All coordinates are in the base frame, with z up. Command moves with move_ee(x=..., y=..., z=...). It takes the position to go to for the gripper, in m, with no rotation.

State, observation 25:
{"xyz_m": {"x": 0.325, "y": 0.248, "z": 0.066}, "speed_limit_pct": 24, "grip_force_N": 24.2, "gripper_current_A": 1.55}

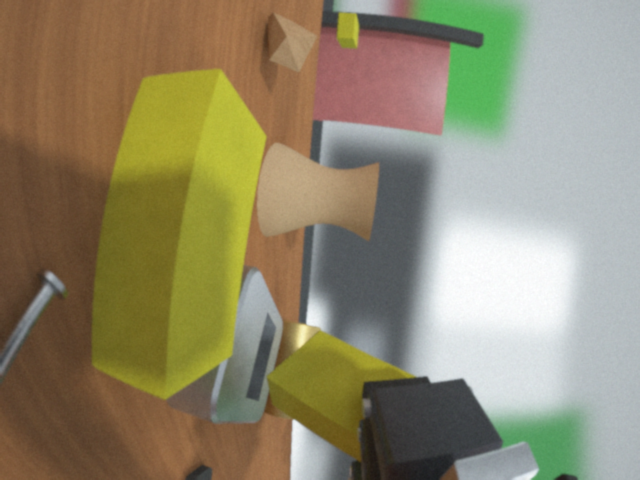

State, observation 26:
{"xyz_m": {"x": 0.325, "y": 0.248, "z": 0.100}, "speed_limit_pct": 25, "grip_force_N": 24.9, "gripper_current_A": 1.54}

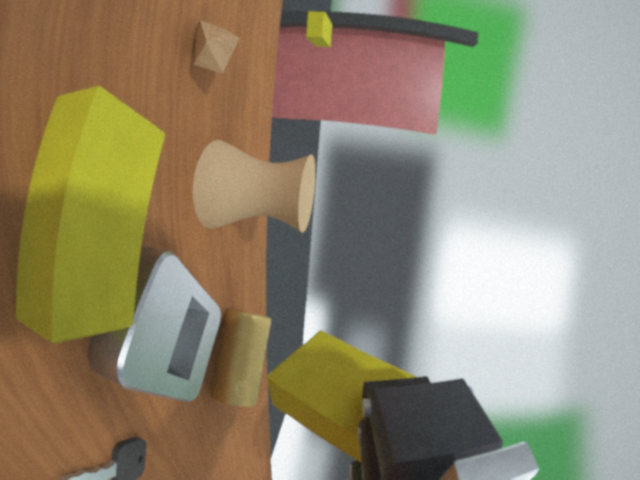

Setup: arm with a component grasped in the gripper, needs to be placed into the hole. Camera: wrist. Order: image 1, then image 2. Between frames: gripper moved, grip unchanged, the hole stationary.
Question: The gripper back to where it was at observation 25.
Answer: move_ee(x=0.325, y=0.248, z=0.066)
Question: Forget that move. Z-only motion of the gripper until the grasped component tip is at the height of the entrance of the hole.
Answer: move_ee(x=0.325, y=0.248, z=0.053)
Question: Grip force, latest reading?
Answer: 24.9 N
